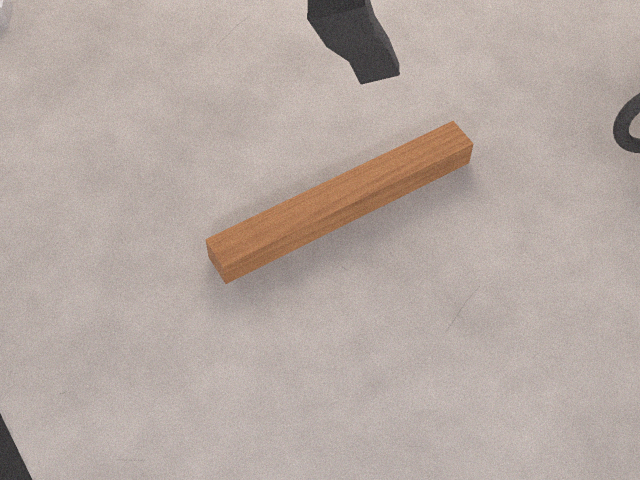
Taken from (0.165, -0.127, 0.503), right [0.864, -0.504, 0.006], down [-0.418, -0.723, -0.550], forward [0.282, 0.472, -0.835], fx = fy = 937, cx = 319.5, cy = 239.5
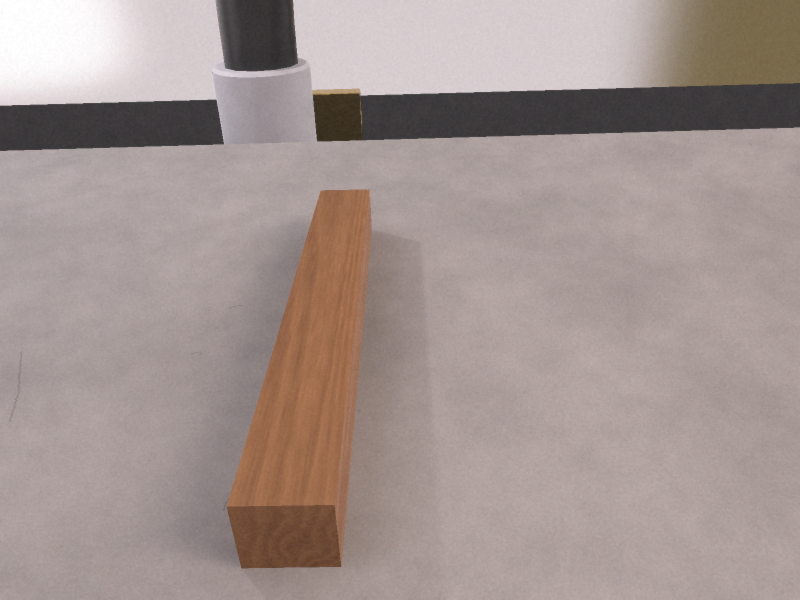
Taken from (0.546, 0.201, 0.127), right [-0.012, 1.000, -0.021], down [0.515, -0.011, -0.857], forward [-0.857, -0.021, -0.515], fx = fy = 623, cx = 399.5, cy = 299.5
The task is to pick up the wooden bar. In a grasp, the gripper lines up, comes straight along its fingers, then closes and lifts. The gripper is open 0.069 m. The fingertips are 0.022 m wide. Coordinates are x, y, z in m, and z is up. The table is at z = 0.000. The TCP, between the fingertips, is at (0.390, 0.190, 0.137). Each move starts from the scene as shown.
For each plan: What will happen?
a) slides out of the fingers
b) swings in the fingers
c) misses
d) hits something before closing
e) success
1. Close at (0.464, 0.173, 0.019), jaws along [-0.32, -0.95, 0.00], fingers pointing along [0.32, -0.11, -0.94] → a
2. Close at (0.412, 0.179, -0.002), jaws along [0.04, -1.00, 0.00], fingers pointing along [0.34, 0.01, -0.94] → d
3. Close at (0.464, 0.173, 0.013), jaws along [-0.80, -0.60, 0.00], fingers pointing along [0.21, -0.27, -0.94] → d
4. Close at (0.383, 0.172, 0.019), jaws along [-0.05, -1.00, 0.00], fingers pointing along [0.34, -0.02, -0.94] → e
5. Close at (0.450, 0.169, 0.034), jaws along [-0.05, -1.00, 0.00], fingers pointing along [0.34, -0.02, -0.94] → c
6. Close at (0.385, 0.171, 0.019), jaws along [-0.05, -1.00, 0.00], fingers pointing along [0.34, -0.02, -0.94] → e
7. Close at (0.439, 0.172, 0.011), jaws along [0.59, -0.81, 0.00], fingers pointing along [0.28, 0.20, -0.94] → e
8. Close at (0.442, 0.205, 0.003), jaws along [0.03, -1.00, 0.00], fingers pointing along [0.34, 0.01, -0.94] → d
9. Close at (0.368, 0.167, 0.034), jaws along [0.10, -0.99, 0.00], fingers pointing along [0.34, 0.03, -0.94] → c
